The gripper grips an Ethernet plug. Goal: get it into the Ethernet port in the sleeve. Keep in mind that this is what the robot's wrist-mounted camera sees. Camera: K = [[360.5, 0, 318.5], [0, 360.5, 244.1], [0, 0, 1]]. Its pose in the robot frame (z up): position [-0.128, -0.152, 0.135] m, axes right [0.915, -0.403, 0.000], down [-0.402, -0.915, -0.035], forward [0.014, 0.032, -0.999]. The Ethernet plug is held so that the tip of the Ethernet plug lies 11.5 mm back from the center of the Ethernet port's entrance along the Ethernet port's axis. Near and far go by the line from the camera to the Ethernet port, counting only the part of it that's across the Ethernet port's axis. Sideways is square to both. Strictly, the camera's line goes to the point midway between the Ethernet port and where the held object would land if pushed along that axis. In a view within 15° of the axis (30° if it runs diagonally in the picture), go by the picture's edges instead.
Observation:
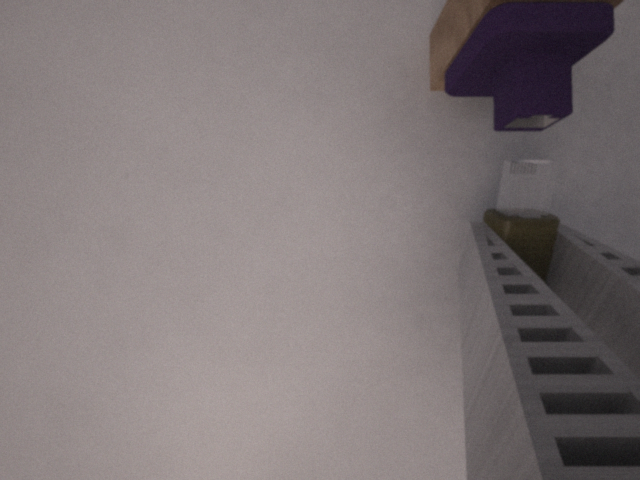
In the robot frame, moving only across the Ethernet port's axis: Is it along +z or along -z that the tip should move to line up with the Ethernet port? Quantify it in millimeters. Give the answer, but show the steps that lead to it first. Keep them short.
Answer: Move right ≈ 0.1 mm, along [0.79, -0.35, 0.51]
Move to the far side ≈ 2.6 mm, along [0.47, -0.21, -0.86]
z: 0.1 × 0.51 + 2.6 × -0.86 = -2.2 mm
Final answer: -z, 2.2 mm
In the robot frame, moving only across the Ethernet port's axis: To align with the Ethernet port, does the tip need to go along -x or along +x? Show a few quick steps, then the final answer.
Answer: Move right ≈ 0.1 mm, along [0.79, -0.35, 0.51]
Move to the far side ≈ 2.6 mm, along [0.47, -0.21, -0.86]
x: 0.1 × 0.79 + 2.6 × 0.47 = 1.3 mm
Final answer: +x
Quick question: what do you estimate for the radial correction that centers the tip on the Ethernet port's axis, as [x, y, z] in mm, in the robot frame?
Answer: [1.3, -0.6, -2.2]
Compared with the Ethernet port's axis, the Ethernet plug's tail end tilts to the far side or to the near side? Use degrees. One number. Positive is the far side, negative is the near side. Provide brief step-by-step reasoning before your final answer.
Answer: If it were straight, the Ethernet plug would be seen about 77° from end-on
It's seen about 96° from end-on
Its tail end leans 96 - 77 = 19° to the far side, so its tip points to the near side
Final answer: 19
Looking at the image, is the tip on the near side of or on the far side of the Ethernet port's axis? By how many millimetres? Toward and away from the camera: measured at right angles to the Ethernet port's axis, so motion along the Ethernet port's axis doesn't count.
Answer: Near side, 2.6 mm
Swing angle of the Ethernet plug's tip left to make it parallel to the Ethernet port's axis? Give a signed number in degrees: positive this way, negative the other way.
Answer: 11
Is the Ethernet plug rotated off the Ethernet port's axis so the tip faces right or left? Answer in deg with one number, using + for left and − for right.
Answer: -11
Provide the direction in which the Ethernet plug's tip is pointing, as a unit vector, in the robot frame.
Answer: [0.38, 0.85, 0.37]
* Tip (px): [531, 161]
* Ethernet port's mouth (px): [530, 123]
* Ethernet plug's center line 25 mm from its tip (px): [514, 245]
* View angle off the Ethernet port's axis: 72°
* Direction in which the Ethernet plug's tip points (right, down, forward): [0.00, -0.94, -0.34]
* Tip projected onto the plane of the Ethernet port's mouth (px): [530, 120]
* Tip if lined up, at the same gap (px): [531, 163]
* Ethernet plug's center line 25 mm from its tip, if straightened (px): [533, 251]
